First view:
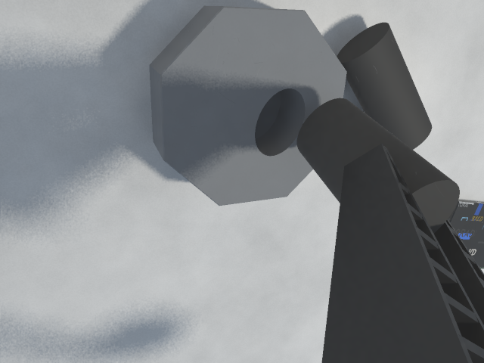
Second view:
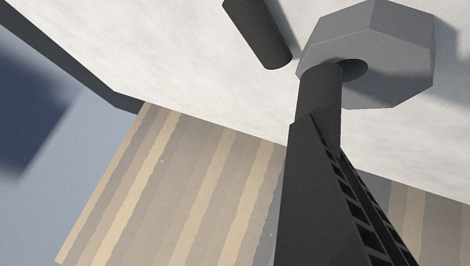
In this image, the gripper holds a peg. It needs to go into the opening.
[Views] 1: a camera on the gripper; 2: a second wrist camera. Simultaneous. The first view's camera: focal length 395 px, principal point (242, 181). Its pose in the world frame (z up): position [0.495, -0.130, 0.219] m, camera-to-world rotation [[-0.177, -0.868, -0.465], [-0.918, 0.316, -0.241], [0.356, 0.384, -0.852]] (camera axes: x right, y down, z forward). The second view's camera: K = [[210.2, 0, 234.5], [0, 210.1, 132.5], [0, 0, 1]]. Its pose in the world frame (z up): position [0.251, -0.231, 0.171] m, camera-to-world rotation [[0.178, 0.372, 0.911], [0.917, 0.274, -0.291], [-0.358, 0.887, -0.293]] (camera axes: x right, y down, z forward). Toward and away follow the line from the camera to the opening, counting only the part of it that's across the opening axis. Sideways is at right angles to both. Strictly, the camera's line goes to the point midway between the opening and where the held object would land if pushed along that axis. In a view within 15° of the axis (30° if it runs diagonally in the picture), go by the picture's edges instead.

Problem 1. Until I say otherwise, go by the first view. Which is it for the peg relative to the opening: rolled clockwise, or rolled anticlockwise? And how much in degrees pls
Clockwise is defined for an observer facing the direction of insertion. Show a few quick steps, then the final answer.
Across its tip, its midline runs from (301, 153) to (349, 101)
Matched to the opening, that would run from (307, 156) to (343, 97)
So it's rolled about 14° clockwise
Answer: 14° clockwise
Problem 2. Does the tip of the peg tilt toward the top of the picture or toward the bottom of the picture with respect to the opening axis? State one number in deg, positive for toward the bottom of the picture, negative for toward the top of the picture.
-10
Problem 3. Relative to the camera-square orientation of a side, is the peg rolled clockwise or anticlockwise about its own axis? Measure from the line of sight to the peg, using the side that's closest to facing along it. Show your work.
Across its tip, its midline runs from (301, 153) to (349, 101)
Square to the camera, that would run from (300, 152) to (350, 103)
So it's rolled about 3° anticlockwise
Answer: Anticlockwise
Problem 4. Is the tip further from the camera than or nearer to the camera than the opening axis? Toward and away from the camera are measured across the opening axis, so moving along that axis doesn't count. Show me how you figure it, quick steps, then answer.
The first view: tip at (325, 128), opening at (280, 123)
The second view: tip at (320, 75), opening at (345, 71)
Let g be the gap along the axis, d the offset away from the first view's camera, and s the offset downward in the first view
s ≈ -9.0 mm
In the first view it looks 21.8 mm out along the axis: 0.51 g + 0.86 d + 0.03 s = 21.8
In the second view it looks 5.5 mm out along the axis: 0.77 g - 0.47 d - 0.43 s = 5.5
Solving: g = 13.1 mm, d = 17.9 mm
Answer: Further
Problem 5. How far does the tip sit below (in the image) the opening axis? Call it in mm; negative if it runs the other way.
-9.0
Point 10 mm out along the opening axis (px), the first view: (288, 128)
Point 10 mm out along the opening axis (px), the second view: (342, 80)
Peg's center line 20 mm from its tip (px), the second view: (318, 93)
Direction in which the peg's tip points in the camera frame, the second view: [0.24, -0.87, 0.43]
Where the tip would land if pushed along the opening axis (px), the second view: (323, 63)
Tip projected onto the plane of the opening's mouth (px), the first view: (312, 121)
